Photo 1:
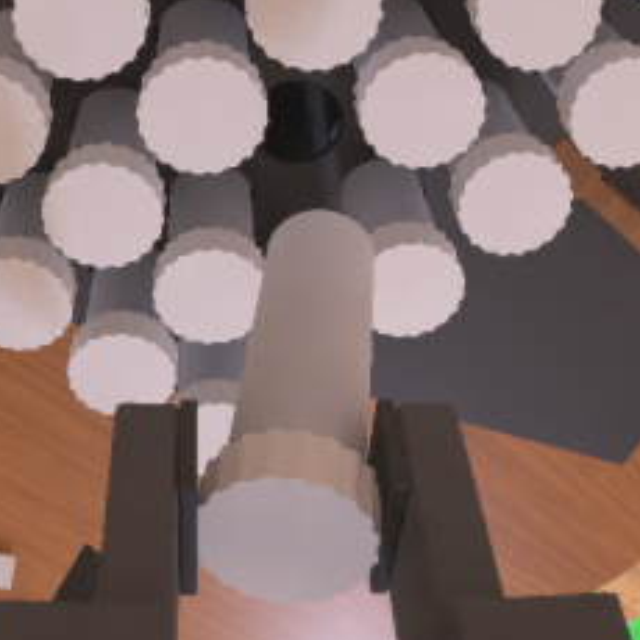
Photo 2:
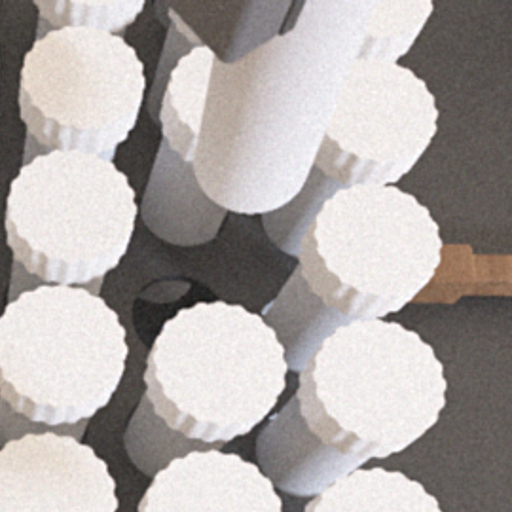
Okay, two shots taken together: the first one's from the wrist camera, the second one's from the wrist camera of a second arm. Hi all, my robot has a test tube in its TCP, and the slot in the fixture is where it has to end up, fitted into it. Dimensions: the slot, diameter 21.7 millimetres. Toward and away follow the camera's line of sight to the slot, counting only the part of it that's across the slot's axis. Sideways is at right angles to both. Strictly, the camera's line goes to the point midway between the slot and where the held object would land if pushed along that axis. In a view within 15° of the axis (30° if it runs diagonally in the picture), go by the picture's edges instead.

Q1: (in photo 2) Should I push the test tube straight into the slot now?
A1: Not yet. Tilt the test tube's back end 5 degrees right and 7 degrees to the far side, pivoting on its tip. Then guide it straight in.

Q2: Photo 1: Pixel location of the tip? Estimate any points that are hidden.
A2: (321, 254)

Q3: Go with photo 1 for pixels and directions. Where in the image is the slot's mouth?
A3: (297, 122)

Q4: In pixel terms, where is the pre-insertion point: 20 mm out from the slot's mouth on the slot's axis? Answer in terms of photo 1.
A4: (304, 163)

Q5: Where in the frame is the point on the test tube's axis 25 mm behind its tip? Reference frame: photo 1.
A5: (311, 334)

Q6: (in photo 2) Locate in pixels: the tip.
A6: (250, 164)

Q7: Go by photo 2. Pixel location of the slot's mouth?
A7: (178, 317)

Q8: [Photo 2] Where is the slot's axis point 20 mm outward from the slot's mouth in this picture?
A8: (200, 273)

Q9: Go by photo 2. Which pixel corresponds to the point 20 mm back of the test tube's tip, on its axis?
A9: (270, 94)

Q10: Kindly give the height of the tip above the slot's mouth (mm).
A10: 56.6

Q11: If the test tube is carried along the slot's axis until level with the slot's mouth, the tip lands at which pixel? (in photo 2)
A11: (176, 315)

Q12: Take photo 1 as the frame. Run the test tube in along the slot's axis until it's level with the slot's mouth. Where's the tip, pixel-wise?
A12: (297, 120)
